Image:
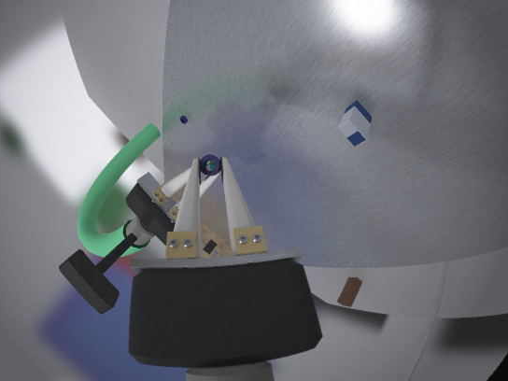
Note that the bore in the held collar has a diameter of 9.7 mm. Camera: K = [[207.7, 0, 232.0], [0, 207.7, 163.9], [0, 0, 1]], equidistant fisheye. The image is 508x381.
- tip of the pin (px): (214, 166)
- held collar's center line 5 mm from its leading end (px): (209, 165)
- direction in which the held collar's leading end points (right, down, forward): [0.19, 0.15, 0.97]
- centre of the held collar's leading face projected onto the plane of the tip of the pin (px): (211, 165)
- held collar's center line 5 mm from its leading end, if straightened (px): (211, 166)
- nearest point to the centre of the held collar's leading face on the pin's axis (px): (214, 166)
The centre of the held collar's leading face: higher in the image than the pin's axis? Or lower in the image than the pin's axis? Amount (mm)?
higher, 0.3 mm
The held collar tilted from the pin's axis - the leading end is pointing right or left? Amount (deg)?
Hard to tell from this view: probably between 5.0° right and 36.0° right. A closer look or another angle would help.
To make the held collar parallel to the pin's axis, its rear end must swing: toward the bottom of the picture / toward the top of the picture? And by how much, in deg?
Hard to tell from this view: somewhere between 3.0° down and 35.0° down. I'd look again from closer, or from another side.
